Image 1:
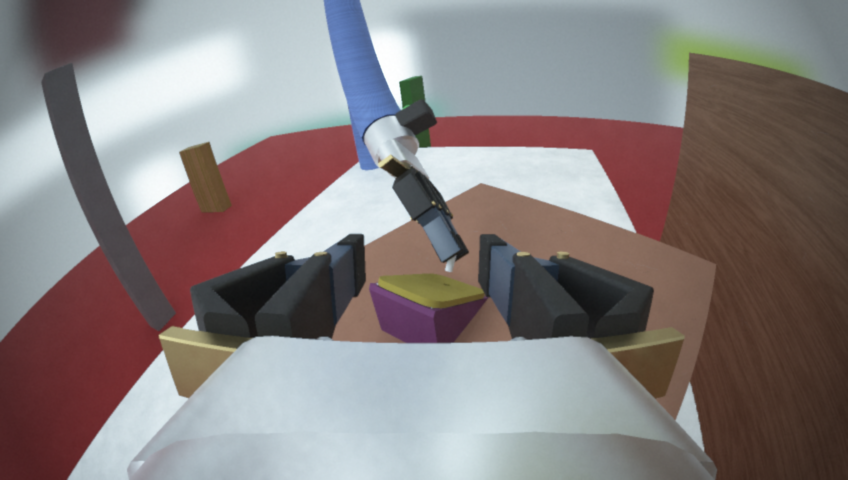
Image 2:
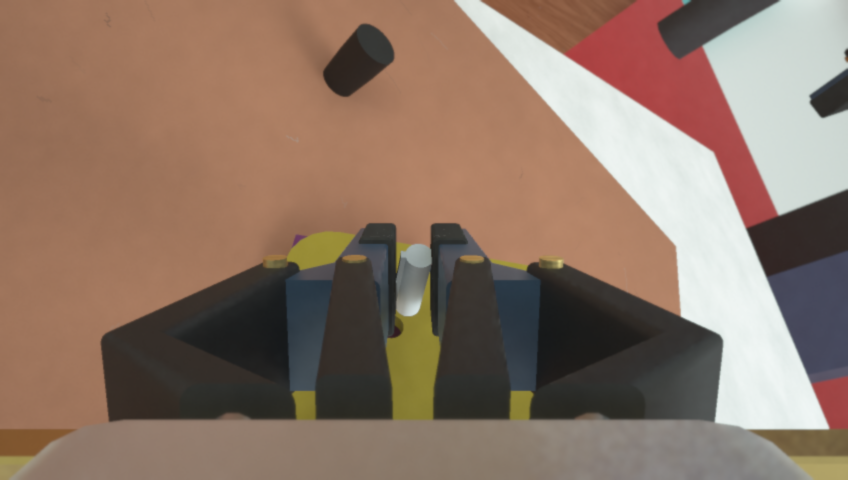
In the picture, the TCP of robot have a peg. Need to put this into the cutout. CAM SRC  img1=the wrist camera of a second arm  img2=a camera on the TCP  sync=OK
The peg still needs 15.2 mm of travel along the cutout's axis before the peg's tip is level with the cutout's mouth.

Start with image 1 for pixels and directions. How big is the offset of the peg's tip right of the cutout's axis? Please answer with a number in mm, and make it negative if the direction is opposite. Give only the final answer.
-1.6

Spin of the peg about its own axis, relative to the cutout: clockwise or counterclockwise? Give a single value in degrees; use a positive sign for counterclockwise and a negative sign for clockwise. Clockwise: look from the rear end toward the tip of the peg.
7

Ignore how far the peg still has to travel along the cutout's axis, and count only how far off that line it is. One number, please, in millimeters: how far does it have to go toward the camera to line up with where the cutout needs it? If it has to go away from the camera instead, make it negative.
-3.1 mm

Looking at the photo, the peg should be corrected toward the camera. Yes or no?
No
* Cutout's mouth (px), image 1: (446, 284)
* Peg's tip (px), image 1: (448, 271)
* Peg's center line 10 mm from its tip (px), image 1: (451, 261)
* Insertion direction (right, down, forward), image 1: [-0.23, 0.97, 0.09]
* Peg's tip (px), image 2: (407, 305)
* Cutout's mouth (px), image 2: (390, 326)
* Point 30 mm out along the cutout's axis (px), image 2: (401, 277)
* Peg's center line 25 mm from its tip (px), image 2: (418, 259)
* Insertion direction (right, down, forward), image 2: [-0.13, 0.59, 0.80]
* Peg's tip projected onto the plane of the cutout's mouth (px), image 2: (401, 328)
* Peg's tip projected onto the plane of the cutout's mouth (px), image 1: (445, 285)
